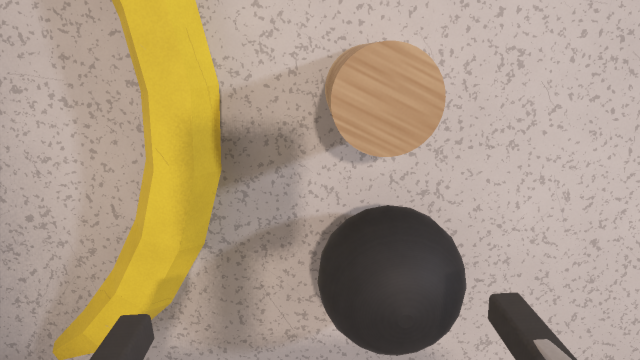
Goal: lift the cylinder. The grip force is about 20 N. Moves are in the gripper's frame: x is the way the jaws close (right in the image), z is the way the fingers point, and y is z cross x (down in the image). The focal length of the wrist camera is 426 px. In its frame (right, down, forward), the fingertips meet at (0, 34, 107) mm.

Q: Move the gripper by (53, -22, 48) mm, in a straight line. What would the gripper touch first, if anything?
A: Nothing

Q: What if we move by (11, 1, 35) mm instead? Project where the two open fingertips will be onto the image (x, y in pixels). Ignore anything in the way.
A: (224, 261) and (477, 246)
